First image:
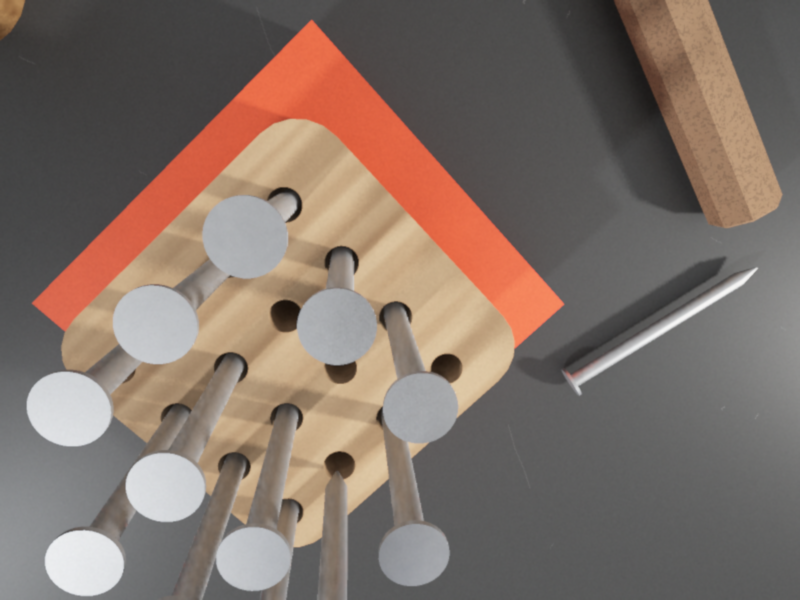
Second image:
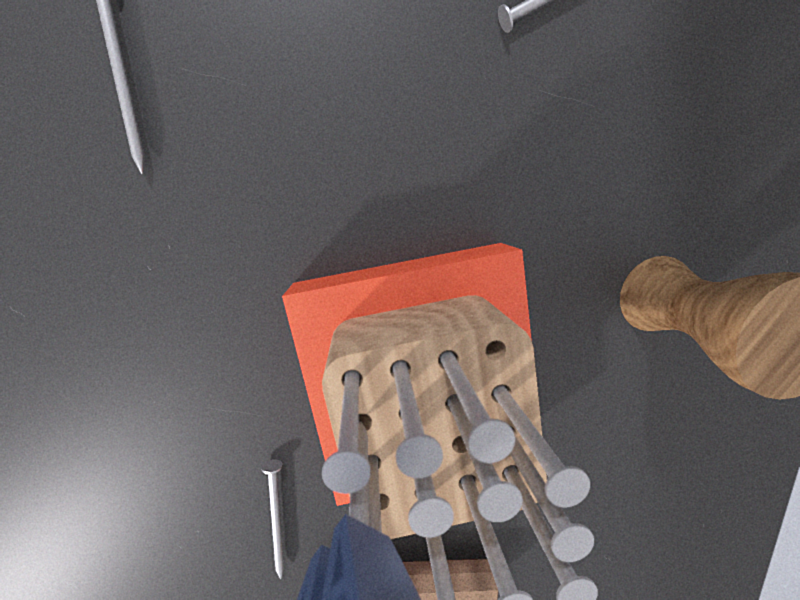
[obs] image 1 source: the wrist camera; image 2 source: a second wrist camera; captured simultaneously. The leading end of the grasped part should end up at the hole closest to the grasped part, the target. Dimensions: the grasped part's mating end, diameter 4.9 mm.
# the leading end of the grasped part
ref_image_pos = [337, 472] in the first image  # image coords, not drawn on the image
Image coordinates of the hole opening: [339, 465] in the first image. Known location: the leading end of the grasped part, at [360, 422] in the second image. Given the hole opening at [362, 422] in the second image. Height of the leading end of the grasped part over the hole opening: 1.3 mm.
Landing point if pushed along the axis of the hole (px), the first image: [337, 469]
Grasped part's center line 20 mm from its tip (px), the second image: [359, 457]
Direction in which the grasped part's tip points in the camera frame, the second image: [-0.08, -0.24, 0.97]
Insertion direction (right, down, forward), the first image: [-0.09, -0.24, 0.97]
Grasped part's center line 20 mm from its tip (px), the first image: [335, 523]
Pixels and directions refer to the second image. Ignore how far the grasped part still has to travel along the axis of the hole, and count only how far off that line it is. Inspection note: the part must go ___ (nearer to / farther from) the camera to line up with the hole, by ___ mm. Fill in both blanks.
Farther from, 0.9 mm
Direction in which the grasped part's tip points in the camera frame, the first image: [-0.09, -0.24, 0.97]
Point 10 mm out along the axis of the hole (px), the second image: [361, 438]
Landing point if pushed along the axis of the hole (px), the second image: [360, 420]
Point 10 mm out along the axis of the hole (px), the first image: [338, 488]
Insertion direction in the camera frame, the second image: [-0.09, -0.24, 0.97]
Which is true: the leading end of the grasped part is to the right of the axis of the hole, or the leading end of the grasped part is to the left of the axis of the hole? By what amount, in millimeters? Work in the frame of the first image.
0.5 mm left
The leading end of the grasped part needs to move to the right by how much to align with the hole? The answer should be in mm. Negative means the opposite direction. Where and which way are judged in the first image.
0.5
